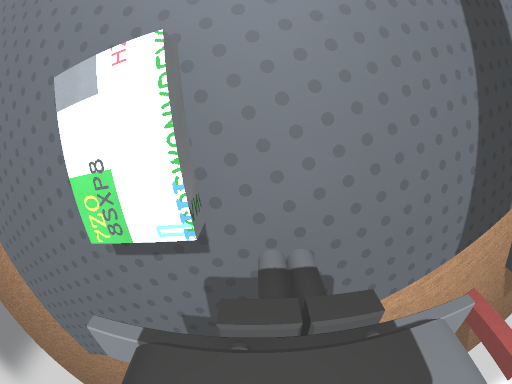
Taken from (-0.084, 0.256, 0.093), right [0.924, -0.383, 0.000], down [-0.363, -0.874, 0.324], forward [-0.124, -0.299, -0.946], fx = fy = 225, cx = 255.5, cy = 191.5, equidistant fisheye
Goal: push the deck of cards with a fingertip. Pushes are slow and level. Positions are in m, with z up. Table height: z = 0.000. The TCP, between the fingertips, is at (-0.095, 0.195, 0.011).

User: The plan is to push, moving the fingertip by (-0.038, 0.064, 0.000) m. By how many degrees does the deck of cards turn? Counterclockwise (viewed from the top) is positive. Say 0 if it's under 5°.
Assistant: -18
